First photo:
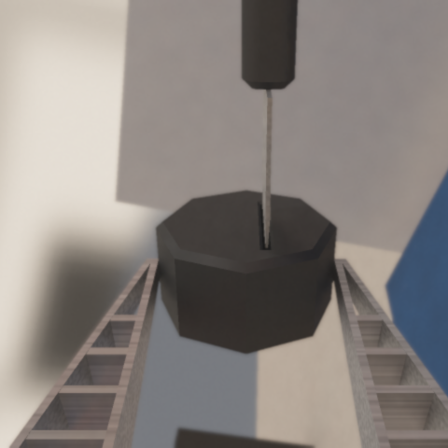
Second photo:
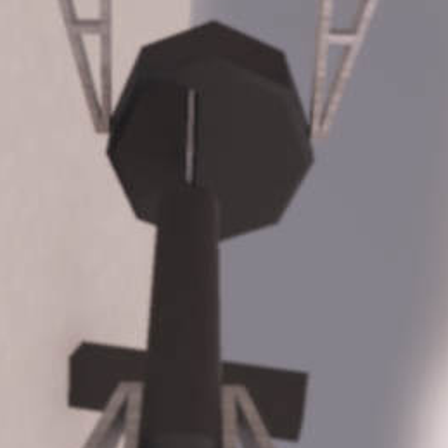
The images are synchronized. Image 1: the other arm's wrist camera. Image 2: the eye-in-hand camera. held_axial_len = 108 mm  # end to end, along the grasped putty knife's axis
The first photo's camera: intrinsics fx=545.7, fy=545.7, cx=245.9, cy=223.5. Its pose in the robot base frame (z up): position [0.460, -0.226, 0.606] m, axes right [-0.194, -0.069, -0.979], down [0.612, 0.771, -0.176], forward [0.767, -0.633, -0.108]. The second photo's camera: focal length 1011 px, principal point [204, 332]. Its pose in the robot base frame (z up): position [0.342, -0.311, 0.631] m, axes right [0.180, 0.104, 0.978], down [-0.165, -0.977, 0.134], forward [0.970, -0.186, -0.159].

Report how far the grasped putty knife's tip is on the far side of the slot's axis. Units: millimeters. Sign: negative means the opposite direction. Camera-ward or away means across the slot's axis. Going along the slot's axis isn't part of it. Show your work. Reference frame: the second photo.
The second photo: tip at [190, 137], slot at [188, 154]
The first photo: tip at [265, 226], slot at [265, 223]
Let g be the gap along the axis, d the offset away from the second photo's camera, and s the offset to the right in the second photo
s ≈ 0.2 mm
In the second photo it looks -3.8 mm out along the axis: 0.44 g + 0.9 d = -3.8
In the first photo it looks -0.9 mm out along the axis: 0.9 g + 0.43 d - 0.02 s = -0.9
Solving: g = 1.3 mm, d = -4.9 mm
=> -4.9
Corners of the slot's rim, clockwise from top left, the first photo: [260, 202], [267, 202], [271, 248], [263, 248]
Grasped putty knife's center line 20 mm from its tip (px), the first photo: [266, 148]
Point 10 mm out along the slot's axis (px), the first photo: [265, 186]
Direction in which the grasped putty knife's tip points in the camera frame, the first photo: [0.00, 0.90, 0.43]
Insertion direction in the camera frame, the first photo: [0.00, 0.90, 0.43]
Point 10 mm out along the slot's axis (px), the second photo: [188, 175]
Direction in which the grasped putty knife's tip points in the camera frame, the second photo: [0.00, -0.59, 0.81]
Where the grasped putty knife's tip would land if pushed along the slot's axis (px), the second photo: [190, 134]
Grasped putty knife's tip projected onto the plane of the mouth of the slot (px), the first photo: [265, 231]
